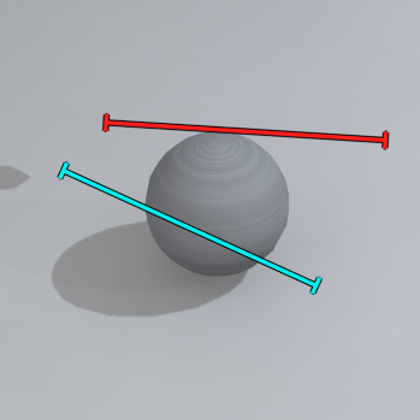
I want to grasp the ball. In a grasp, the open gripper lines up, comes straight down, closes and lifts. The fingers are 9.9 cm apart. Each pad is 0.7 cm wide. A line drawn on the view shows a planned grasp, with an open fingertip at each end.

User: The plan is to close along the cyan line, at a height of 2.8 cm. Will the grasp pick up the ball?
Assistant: No
